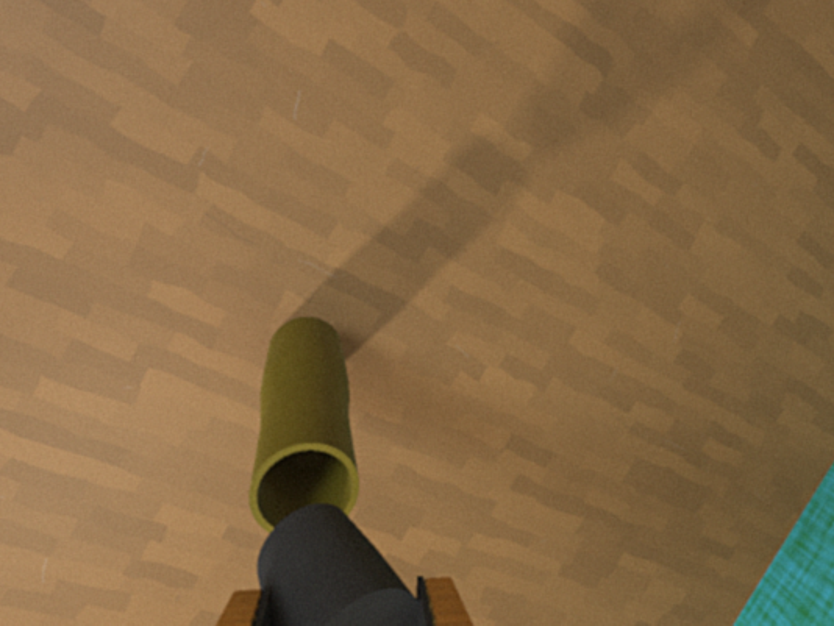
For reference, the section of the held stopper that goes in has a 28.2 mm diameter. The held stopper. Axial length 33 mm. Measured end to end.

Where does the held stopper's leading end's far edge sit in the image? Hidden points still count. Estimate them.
(305, 589)

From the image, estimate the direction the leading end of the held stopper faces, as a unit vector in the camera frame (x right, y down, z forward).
[-0.54, -0.18, 0.82]

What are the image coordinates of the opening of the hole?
(305, 492)

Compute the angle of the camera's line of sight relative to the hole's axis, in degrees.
36

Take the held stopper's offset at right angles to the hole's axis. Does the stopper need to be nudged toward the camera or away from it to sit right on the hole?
Away from it

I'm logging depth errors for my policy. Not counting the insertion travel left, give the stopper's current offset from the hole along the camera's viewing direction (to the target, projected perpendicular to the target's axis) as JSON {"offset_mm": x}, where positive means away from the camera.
{"offset_mm": -1}

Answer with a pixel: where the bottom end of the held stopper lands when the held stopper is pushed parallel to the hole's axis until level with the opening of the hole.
(306, 489)

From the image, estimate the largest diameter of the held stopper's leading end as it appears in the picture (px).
110

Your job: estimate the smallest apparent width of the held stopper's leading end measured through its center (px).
71

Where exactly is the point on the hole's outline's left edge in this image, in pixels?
(256, 498)

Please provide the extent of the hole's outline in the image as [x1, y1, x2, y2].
[256, 450, 352, 533]

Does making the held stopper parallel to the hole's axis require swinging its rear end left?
yes

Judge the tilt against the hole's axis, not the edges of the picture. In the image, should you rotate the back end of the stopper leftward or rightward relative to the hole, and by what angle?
Leftward, 19°

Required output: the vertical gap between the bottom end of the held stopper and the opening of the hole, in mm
24

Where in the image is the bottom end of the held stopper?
(305, 548)

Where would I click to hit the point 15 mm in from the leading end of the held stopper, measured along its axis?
(327, 591)

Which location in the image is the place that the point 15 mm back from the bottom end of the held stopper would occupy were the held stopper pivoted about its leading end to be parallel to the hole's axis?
(305, 598)
